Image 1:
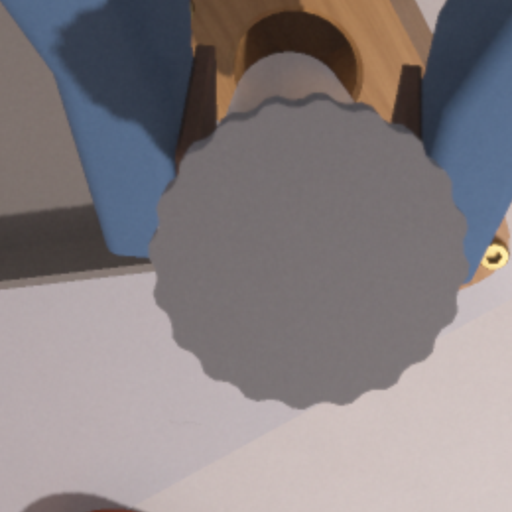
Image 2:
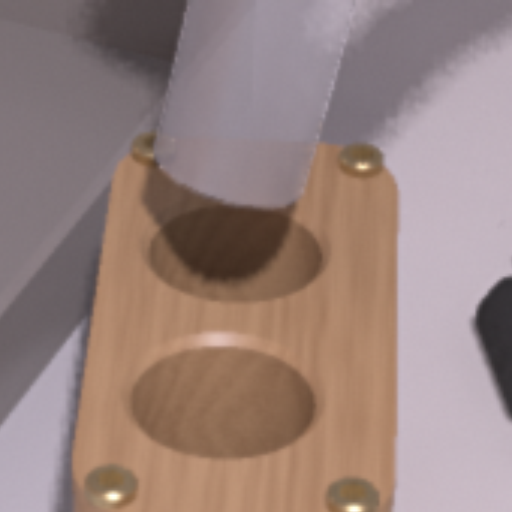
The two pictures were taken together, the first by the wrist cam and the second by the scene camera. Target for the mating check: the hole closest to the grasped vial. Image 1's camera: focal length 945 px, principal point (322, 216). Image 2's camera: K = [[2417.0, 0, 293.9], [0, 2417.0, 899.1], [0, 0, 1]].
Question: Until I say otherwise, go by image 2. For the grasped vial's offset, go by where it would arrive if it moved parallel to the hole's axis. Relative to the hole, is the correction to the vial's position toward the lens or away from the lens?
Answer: Away from the lens
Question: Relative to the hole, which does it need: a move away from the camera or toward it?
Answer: away
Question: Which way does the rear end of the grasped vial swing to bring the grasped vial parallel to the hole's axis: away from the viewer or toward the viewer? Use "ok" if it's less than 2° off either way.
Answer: Toward
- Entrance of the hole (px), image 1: (294, 73)
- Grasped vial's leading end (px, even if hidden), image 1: (289, 109)
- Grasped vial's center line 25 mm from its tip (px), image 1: (291, 129)
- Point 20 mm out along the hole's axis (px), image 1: (286, 113)
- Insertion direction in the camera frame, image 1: [0.05, -0.48, 0.88]
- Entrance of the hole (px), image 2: (235, 246)
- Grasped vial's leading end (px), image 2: (227, 176)
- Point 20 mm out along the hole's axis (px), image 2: (239, 117)
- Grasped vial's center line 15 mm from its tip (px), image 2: (254, 70)
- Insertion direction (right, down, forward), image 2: [-0.04, 0.65, 0.76]
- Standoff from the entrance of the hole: 12.3 mm
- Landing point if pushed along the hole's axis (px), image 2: (225, 254)
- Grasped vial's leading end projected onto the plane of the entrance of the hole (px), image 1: (294, 85)
